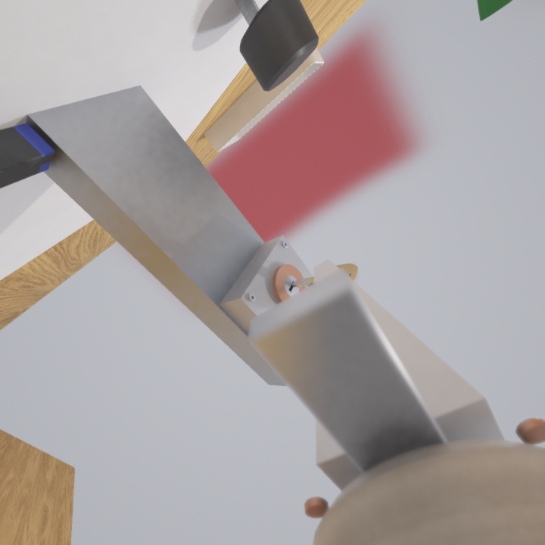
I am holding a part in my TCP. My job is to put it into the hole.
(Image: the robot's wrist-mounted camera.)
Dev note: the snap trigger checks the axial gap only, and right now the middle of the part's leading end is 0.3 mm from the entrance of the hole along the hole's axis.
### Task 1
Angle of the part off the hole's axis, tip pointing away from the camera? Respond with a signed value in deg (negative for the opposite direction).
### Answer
-5

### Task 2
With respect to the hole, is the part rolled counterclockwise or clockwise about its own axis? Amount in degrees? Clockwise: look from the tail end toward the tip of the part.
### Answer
Unclear from this view: probably between 9° clockwise and 19° counterclockwise. I'd look again from closer, or from another side.

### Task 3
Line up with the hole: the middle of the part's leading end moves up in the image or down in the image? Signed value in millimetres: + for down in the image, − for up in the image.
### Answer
0.8

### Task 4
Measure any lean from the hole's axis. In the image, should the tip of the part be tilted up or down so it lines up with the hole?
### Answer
down

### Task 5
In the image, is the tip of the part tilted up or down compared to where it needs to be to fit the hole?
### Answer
up
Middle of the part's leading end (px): (293, 284)
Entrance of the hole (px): (292, 286)
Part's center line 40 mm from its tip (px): (350, 277)
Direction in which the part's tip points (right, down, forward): [-0.79, 0.14, 0.60]
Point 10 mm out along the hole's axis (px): (303, 283)
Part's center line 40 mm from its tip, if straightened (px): (345, 270)
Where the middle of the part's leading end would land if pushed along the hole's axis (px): (292, 284)
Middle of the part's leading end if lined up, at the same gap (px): (292, 286)
